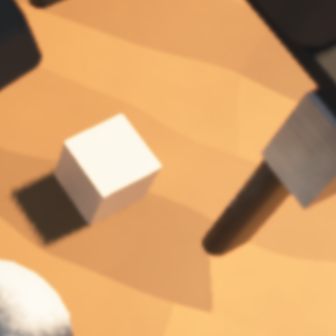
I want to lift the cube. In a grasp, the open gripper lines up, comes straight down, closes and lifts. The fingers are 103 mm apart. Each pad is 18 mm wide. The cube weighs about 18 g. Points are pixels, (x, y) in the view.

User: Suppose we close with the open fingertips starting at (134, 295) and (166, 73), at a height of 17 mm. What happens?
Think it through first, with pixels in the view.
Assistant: Way in: clear.
The fingers overlap it by 11 mm from their tips.
They only catch its edge, so the first finger pushes it aside.
Answer: A finger catches its edge, and pushes it aside.
